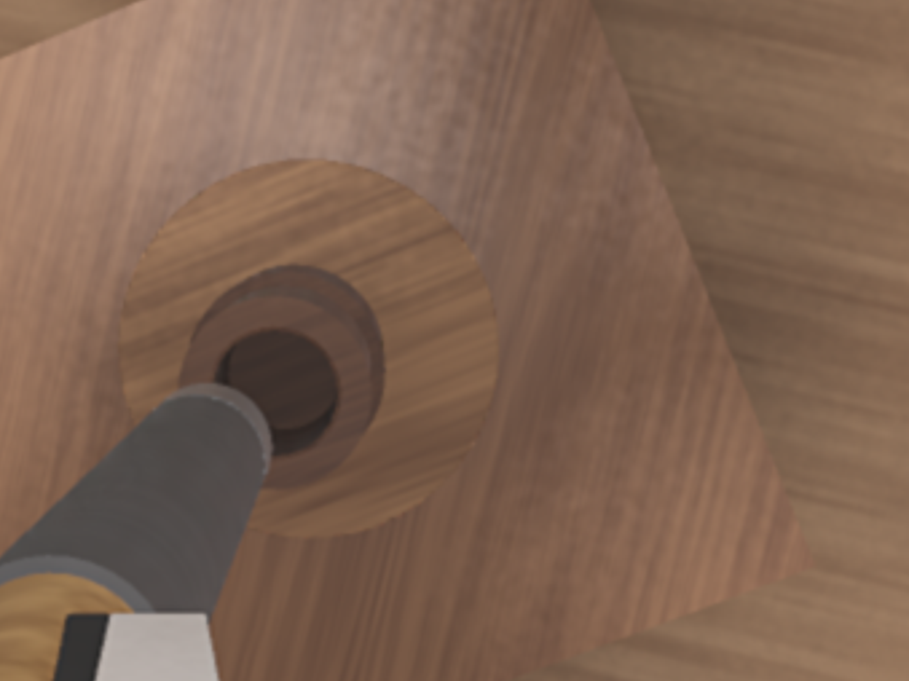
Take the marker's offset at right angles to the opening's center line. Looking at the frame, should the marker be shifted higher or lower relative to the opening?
Higher
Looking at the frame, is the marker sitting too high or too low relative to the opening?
Too low
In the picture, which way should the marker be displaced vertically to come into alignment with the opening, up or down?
Up
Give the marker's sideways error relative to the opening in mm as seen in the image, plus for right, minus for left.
-6 mm
